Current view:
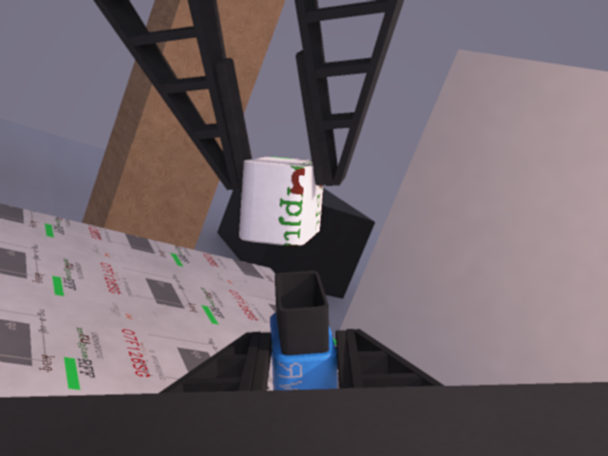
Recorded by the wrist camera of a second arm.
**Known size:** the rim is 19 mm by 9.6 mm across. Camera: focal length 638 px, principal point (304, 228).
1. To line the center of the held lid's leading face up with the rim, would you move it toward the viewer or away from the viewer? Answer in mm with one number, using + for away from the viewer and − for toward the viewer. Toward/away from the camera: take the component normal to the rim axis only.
-8.5

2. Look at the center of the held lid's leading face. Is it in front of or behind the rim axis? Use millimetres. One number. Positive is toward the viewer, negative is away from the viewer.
-8.5

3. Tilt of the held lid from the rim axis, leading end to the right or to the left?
Left

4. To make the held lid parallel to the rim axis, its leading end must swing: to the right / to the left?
Right

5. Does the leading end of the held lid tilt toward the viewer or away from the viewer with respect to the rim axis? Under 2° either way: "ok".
Toward

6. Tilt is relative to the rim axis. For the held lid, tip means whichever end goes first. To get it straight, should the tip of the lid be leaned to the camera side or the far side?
Lean it 9° to the far side.

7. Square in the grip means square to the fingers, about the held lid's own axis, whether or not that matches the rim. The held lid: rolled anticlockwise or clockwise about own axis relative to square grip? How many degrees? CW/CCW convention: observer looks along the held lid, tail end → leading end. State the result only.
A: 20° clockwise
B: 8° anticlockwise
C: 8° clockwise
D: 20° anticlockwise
B

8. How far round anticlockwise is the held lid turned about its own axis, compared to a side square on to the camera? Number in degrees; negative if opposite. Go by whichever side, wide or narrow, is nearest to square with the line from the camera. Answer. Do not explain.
-13

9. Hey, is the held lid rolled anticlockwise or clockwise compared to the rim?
Clockwise
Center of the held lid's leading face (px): (281, 234)
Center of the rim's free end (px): (300, 289)
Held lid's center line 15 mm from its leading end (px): (286, 164)
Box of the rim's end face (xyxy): [273, 270, 329, 311]
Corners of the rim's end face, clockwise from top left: (273, 273), (317, 270), (329, 308), (279, 311)
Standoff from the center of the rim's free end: 9.1 mm
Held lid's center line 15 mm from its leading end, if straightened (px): (278, 165)
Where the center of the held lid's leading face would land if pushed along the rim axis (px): (283, 274)
